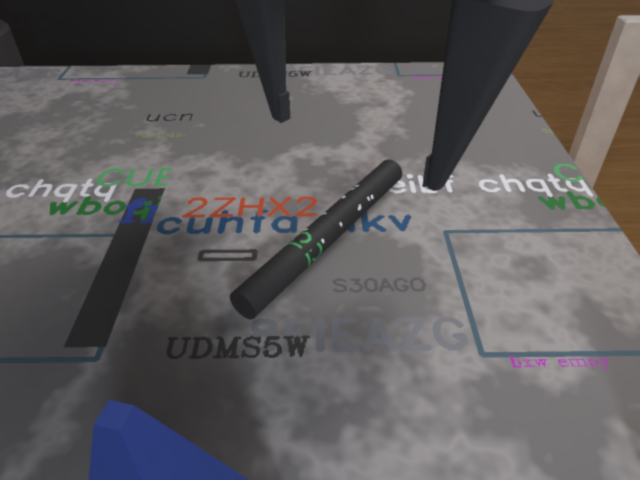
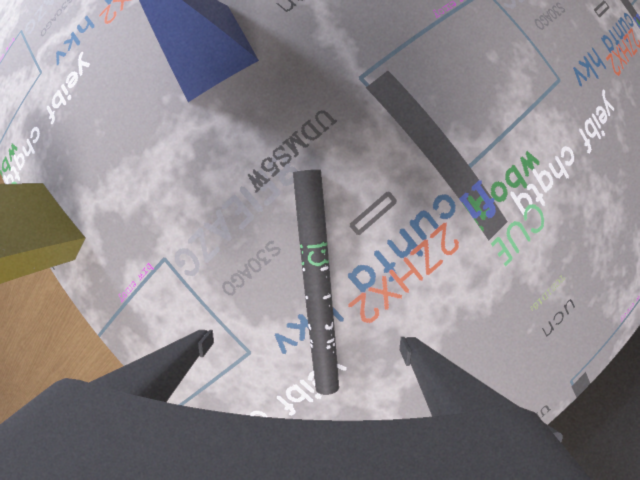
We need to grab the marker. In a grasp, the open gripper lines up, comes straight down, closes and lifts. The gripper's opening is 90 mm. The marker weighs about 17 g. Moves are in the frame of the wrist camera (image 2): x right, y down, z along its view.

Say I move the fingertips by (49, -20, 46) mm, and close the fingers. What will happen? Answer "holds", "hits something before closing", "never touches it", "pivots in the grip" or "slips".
hits something before closing

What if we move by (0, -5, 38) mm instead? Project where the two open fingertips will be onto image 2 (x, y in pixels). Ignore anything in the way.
(233, 310) and (384, 314)

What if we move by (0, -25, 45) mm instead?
(235, 276) and (383, 280)

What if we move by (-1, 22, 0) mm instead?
(215, 376) and (394, 384)
